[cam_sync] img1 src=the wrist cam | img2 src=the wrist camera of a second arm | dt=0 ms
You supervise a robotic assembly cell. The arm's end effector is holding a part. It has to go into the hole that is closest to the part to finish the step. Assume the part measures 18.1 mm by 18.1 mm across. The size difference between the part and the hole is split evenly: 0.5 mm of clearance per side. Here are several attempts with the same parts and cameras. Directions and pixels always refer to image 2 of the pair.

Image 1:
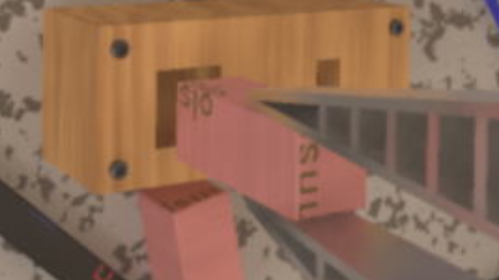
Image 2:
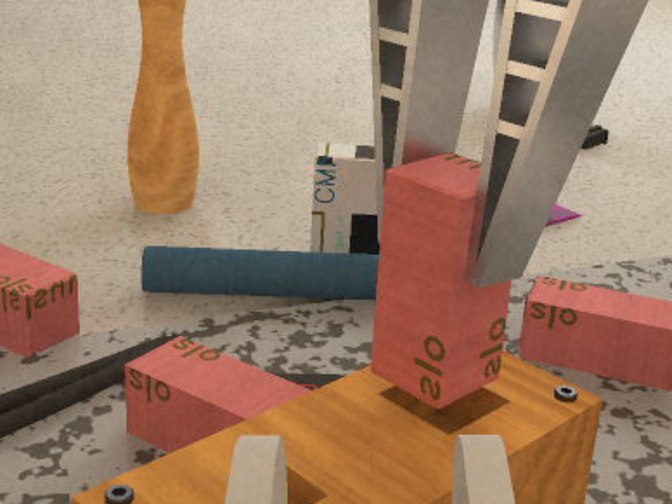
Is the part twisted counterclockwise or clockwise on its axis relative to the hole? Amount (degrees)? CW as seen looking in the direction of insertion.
0.0°

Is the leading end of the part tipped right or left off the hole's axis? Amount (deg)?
0.0°

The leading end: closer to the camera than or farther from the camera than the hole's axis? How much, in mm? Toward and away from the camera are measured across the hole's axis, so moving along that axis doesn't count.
1 mm closer
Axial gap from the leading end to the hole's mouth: 5 mm

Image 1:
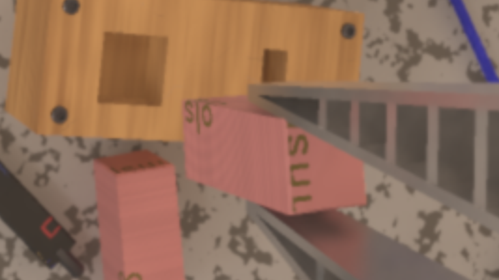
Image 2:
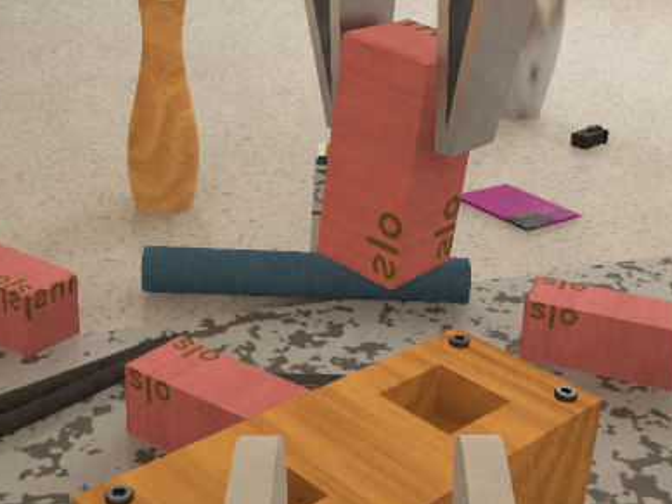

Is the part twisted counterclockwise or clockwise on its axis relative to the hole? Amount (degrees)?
6.7° counterclockwise

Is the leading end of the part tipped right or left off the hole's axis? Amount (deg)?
3.9° left
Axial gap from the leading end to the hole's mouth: 30 mm
